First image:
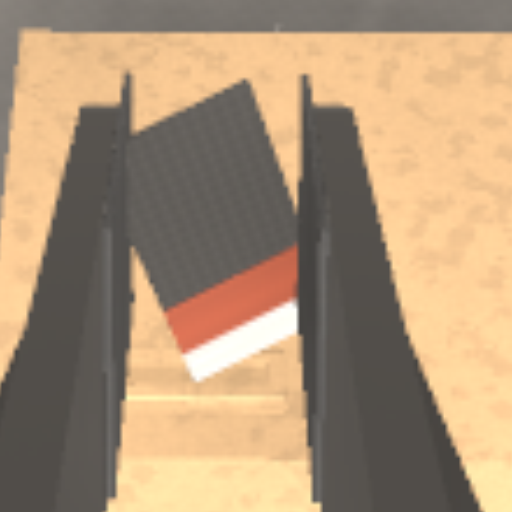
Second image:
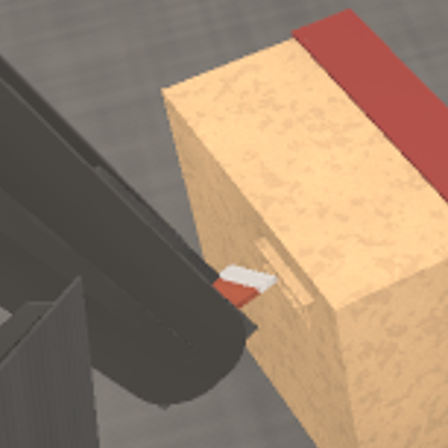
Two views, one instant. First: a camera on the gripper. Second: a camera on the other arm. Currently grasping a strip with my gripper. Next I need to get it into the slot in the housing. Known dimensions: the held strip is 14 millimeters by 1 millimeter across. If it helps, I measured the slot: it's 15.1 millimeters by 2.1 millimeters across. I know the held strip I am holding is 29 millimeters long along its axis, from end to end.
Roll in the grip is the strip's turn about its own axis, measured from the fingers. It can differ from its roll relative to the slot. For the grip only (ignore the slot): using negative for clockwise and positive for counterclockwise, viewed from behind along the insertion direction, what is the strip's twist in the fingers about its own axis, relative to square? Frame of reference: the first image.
22°
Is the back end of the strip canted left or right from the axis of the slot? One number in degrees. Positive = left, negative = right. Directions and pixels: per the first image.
+16
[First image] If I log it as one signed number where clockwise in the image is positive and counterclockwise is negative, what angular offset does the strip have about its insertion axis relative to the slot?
-22°
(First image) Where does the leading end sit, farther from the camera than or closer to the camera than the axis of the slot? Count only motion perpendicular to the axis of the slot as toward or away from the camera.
Farther
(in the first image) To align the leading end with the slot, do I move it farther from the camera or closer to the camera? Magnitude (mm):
Closer, 1.8 mm
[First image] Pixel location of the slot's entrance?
(182, 372)
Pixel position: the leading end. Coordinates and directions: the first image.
(262, 344)
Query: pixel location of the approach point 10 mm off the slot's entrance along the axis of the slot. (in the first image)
(181, 299)
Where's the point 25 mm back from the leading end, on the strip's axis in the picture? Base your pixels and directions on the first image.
(186, 155)
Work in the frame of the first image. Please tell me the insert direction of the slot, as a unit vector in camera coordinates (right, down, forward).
[0.02, 0.69, 0.72]
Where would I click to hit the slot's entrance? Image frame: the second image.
(281, 285)
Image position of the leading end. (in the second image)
(254, 272)
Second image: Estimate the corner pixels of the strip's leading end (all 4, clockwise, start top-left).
(231, 264), (275, 276), (277, 281), (233, 269)
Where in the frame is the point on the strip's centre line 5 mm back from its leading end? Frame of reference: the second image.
(232, 288)
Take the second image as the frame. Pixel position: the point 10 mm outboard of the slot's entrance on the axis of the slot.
(228, 309)
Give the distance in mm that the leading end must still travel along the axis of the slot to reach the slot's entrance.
2.0 mm
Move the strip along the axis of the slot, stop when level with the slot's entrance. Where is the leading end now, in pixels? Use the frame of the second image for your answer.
(264, 268)
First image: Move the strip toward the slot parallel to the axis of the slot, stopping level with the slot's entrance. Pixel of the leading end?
(262, 358)
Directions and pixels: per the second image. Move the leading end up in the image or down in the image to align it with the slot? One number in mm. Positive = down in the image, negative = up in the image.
+3.9
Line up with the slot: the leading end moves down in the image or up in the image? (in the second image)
Down
